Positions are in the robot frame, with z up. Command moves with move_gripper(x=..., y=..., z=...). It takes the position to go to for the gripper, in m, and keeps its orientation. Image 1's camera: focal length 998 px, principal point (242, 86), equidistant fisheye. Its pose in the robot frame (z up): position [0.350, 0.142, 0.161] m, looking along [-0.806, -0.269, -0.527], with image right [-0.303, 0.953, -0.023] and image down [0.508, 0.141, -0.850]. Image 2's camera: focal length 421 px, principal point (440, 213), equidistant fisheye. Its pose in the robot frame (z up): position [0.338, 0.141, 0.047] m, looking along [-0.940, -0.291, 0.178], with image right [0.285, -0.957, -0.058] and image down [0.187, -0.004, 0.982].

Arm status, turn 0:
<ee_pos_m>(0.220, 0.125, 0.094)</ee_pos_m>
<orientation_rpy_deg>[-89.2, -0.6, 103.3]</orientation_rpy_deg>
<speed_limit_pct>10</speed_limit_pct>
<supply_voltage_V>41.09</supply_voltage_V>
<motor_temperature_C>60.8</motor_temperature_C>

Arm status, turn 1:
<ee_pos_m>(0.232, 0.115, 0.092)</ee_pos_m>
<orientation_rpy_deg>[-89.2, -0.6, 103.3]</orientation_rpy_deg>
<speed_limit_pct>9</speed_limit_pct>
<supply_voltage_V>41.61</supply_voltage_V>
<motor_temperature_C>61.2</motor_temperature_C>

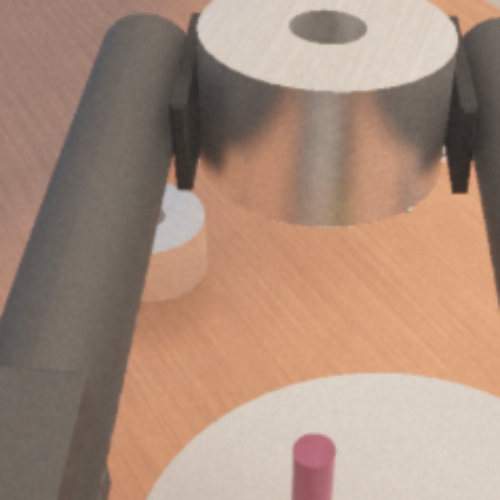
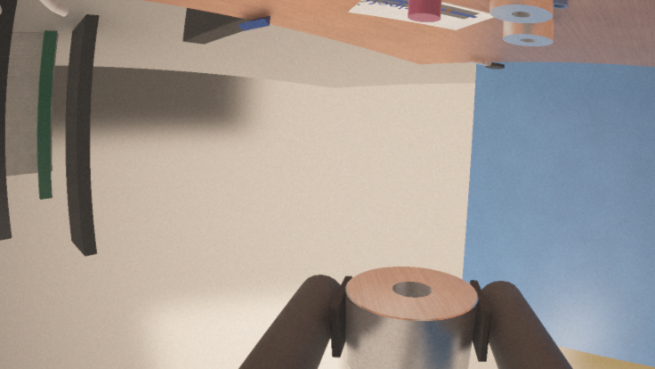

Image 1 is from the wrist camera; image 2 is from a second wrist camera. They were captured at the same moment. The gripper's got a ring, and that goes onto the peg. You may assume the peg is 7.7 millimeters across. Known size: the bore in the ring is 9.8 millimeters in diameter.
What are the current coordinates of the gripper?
(0.232, 0.115, 0.092)

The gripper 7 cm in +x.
move_gripper(x=0.302, y=0.115, z=0.092)

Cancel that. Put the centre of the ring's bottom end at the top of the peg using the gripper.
move_gripper(x=0.231, y=0.116, z=0.027)
